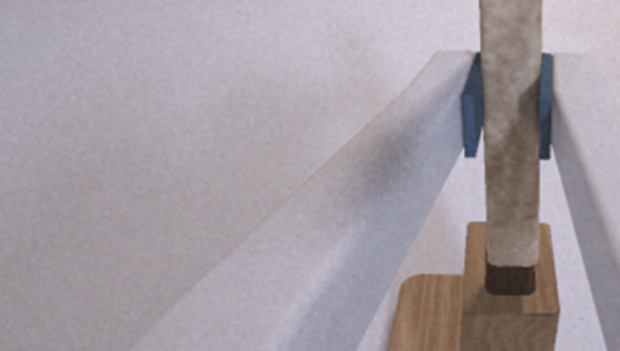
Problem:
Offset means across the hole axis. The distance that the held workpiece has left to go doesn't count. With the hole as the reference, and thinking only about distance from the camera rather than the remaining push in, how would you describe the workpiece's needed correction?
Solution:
Further from the camera

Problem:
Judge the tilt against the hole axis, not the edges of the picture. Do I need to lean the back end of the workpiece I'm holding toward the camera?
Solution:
Yes.

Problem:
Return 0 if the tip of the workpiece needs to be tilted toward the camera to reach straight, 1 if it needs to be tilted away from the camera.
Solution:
1

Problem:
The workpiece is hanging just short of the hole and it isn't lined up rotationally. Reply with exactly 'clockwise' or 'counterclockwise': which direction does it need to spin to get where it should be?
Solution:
counterclockwise

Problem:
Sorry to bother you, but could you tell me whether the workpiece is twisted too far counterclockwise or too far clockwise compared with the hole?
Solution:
Clockwise

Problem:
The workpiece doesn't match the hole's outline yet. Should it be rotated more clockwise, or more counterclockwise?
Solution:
It should be rotated more counterclockwise.

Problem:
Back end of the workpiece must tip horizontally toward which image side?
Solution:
Right

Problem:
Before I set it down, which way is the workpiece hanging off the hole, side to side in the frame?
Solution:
Right
